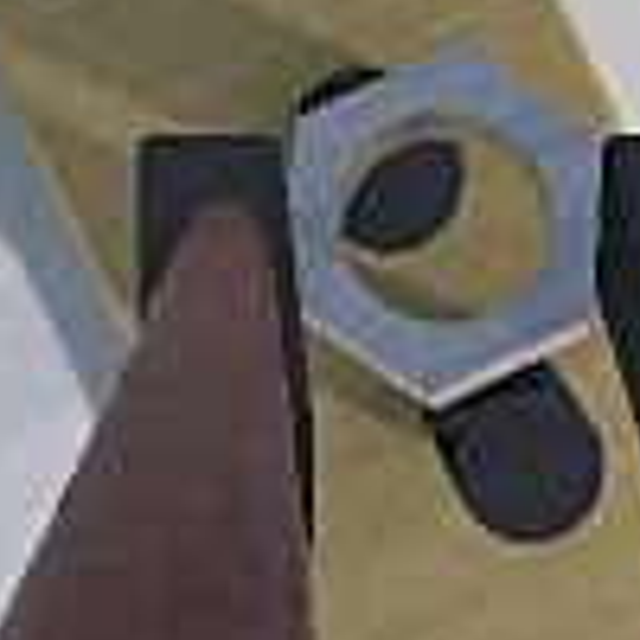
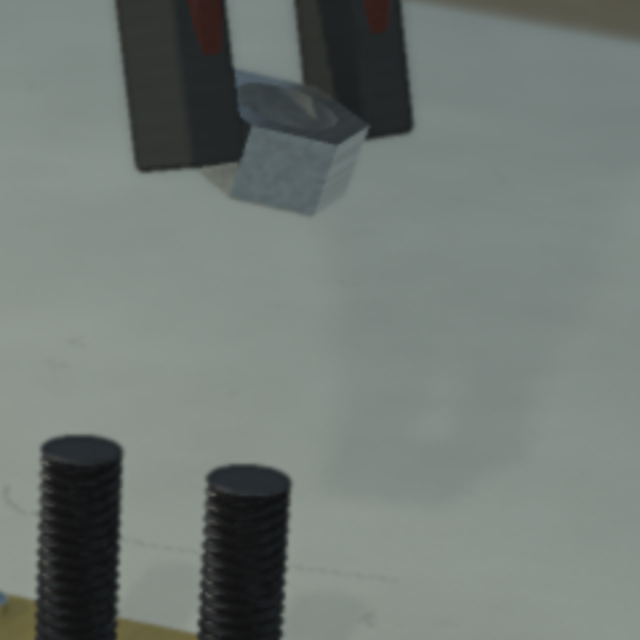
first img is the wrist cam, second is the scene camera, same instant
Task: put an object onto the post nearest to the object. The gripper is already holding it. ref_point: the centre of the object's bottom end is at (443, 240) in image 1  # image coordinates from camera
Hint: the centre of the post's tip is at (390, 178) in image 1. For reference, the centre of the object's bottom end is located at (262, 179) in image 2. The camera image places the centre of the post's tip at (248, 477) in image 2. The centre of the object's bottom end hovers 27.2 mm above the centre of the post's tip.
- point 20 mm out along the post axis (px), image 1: (420, 224)
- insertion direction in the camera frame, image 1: [0.00, -0.07, 1.00]
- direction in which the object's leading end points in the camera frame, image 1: [0.08, 0.20, 0.98]
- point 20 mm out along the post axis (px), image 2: (260, 259)
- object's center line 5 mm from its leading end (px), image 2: (279, 125)
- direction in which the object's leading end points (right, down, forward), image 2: [-0.25, 0.82, 0.52]
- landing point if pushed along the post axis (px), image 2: (245, 478)
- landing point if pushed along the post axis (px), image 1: (399, 176)
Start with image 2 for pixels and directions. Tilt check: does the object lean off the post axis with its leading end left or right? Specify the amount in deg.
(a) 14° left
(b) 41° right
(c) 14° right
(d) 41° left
a
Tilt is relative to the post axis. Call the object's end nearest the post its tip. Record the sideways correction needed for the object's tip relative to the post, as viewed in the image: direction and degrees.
Right, 14°
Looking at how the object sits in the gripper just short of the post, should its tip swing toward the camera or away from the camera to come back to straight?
Its tip should swing 8° toward the camera.
